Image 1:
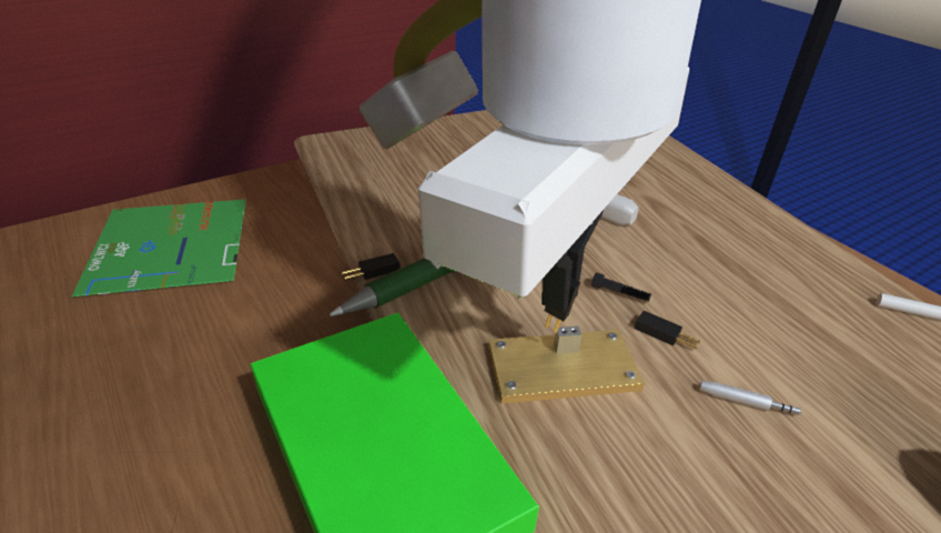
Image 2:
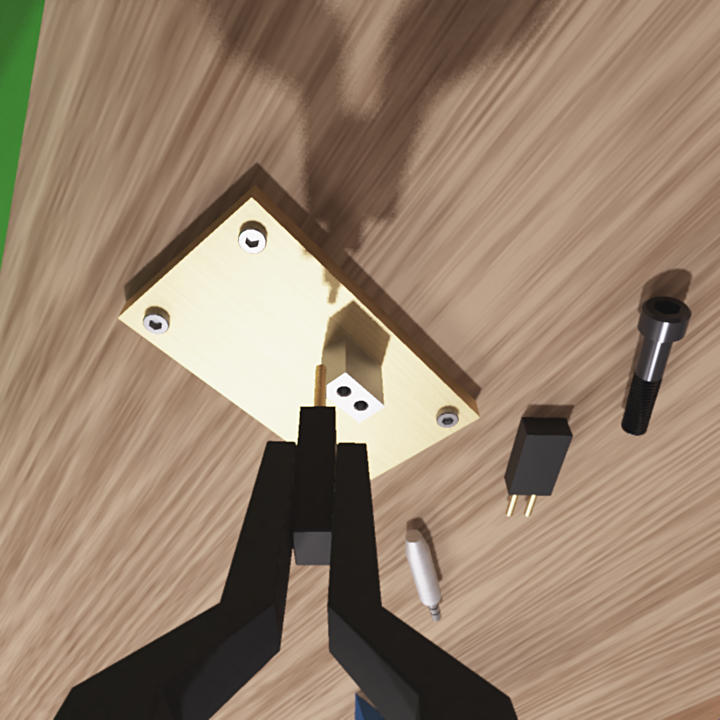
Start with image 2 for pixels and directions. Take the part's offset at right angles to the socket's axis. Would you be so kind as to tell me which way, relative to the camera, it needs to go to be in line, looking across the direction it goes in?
Away from the camera

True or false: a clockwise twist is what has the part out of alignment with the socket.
True

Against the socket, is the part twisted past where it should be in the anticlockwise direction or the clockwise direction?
clockwise

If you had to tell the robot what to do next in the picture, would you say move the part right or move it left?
I'd say move it right.

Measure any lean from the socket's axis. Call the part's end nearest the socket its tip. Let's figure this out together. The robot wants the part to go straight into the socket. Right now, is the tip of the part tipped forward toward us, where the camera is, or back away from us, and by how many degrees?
Forward toward us, 7 degrees.

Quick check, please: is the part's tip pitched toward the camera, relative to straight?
Yes

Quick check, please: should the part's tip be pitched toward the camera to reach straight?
No
